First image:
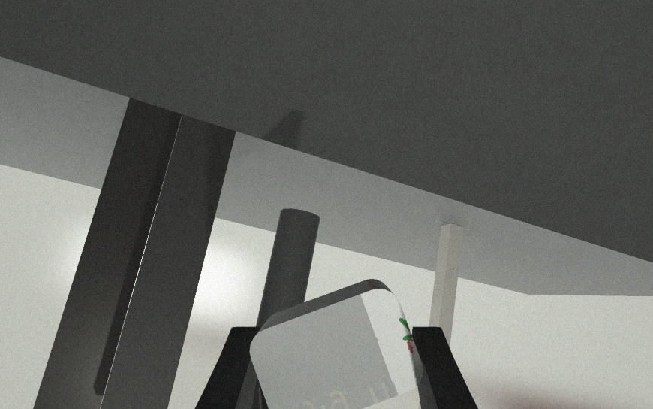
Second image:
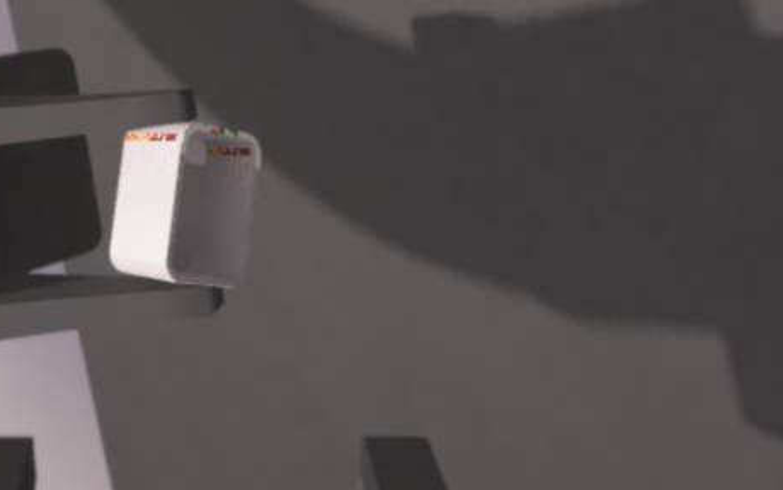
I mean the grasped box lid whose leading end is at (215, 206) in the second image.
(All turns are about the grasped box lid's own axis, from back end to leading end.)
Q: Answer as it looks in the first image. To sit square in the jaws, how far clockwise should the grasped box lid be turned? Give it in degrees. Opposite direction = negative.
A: 20
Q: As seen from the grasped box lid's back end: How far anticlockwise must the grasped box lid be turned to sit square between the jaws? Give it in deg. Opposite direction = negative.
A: -20
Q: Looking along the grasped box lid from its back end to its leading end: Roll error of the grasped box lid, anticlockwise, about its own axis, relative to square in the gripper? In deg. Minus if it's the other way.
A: 20
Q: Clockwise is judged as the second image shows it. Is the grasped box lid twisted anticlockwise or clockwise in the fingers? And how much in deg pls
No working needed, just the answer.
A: 20 degrees clockwise
